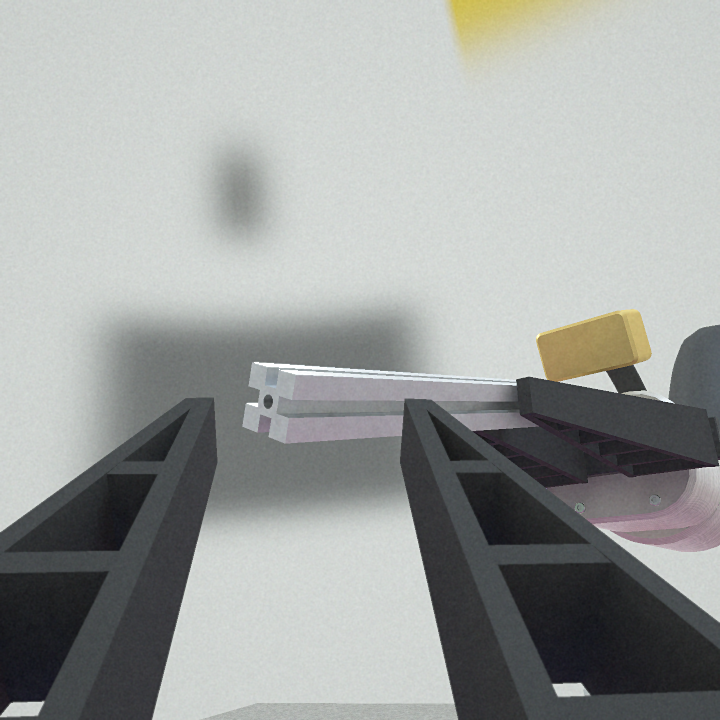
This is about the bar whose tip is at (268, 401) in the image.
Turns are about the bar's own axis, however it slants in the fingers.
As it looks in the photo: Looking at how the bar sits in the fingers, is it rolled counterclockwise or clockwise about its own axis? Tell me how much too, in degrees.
clockwise, 24°
